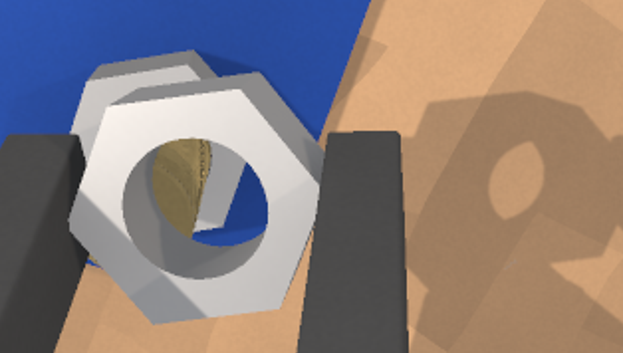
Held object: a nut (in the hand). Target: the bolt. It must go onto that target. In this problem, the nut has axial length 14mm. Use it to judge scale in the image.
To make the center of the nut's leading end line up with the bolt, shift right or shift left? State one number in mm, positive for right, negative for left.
-8.9
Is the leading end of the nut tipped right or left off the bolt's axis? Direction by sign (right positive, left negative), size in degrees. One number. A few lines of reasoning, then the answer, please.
Leading end at (218, 182)
10 mm back along its center line: (201, 202)
If it were straight, that would be at (214, 205)
The difference has a component of 13.2 px left
At about 8.86 px/mm, that's 13.2 / 8.86 = 1.5 mm
Its tail end leans asin(1.5 / 10) = 9° that way, so its leading end points right
Answer: 9
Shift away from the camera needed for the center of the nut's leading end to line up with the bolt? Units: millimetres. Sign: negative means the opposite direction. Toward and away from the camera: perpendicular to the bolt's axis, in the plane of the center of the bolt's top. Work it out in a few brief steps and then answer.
Leading end at (218, 182), bolt at (131, 219)
Gap along the axis ≈ 3.6 mm
Pushed straight on, it lands at (220, 174)
Its miss has a component of 67.1 px towards the camera
Scale that way ≈ 7.61 px/mm
Offset = 67.1 / 7.61 = 8.8 mm
Answer: 8.8
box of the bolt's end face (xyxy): [72, 163, 190, 273]
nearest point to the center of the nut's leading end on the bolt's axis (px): (128, 228)
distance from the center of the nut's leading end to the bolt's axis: 12.5 mm
